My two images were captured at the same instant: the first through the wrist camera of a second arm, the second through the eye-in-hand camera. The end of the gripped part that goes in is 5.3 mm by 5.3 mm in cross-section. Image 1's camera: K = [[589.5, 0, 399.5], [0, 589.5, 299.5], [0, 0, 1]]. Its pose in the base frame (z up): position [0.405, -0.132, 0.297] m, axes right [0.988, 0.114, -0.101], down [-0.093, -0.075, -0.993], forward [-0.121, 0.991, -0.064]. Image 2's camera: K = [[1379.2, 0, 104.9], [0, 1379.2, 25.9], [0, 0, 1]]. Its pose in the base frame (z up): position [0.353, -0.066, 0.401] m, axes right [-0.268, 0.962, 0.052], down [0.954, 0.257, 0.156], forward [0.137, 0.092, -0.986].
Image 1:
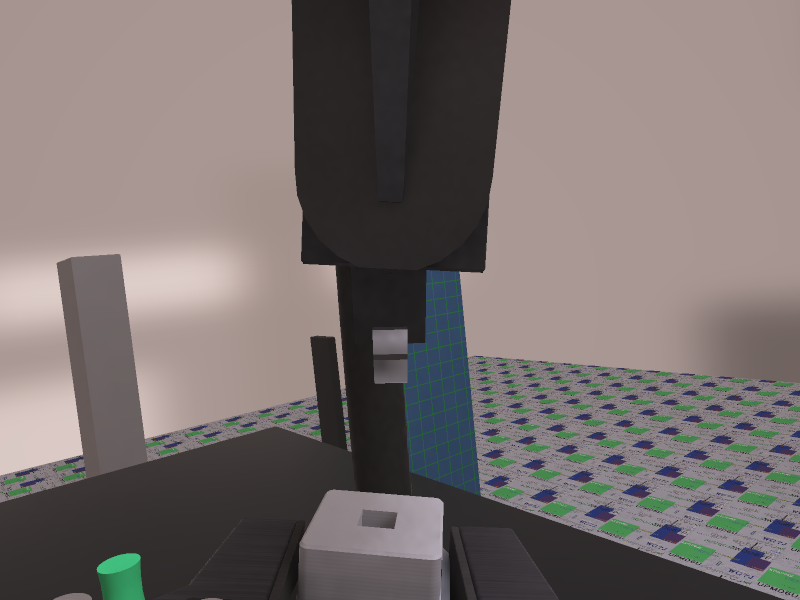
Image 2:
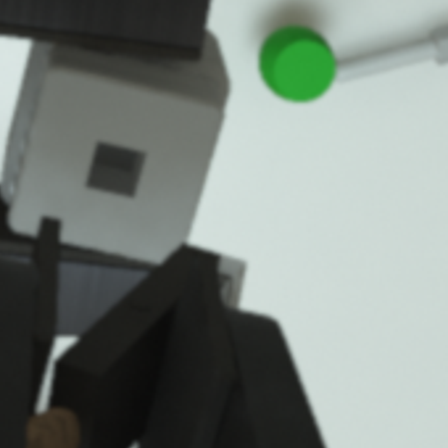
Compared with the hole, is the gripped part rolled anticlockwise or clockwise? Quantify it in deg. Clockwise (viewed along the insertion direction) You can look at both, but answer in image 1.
anticlockwise, 6 degrees
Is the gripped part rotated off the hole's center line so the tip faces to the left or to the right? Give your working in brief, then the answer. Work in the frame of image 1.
Tip at (390, 373)
10 mm back along its center line: (389, 320)
If it were straight, that would be at (393, 312)
The difference has a component of 3.6 px to the left
At about 6.35 px/mm, that's 3.6 / 6.35 = 0.6 mm
Its tail end leans asin(0.6 / 10) = 3° that way, so its tip points to the right
Answer: right
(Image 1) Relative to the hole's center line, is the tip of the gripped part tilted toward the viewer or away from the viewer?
away
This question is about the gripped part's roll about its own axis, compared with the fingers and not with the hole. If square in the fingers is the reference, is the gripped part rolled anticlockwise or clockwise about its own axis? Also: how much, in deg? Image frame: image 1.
anticlockwise, 6 degrees
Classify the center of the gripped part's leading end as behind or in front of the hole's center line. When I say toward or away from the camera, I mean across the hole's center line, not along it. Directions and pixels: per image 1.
behind
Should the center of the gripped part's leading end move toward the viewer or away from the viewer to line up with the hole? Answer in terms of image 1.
toward
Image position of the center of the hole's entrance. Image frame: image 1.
(377, 518)
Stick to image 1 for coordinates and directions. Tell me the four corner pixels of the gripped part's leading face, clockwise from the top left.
(375, 364), (406, 364), (407, 383), (374, 383)
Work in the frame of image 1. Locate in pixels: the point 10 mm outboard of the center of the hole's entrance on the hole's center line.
(380, 453)
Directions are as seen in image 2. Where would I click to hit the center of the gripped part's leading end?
(216, 278)
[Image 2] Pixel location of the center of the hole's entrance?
(115, 169)
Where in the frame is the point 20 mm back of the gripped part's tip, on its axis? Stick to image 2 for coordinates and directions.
(139, 360)
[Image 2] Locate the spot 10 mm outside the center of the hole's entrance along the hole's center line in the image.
(117, 209)
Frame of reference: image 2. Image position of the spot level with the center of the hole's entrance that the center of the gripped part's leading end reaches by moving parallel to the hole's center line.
(200, 190)
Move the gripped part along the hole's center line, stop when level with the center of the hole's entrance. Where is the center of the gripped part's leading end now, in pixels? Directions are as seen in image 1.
(385, 493)
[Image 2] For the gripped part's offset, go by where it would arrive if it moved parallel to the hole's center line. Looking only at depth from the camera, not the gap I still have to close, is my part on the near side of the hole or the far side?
It's on the far side.
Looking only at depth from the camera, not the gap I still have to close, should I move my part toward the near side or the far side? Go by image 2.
Toward the near side.
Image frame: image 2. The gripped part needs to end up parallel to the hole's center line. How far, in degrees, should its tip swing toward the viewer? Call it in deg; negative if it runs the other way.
10
